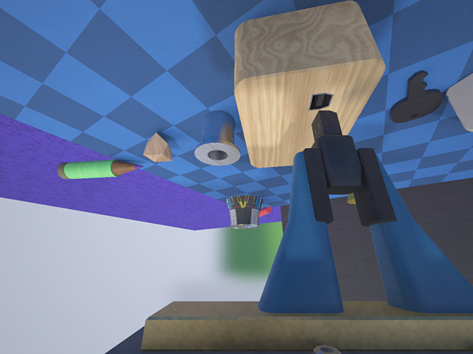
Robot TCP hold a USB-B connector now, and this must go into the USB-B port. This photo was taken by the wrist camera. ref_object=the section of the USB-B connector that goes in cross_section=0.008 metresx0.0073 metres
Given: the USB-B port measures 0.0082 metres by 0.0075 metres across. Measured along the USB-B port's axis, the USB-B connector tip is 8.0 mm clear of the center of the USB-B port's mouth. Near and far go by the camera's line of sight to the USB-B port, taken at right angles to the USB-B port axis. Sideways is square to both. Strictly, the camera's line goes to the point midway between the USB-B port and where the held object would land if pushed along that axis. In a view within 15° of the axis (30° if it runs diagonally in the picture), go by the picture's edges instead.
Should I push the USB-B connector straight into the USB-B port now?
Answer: No. Turn the USB-B connector 10 degrees counterclockwise, as seen from its rear end. Then slide it straight in.

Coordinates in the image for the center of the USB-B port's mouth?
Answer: (320,101)

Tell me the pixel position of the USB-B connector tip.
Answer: (324,117)

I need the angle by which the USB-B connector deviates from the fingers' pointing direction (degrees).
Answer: 0 degrees

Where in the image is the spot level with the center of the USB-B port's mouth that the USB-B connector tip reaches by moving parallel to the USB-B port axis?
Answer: (320,101)

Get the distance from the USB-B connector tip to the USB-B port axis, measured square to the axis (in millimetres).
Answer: 0.1 mm

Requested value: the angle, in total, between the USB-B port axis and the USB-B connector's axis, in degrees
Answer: 0 degrees
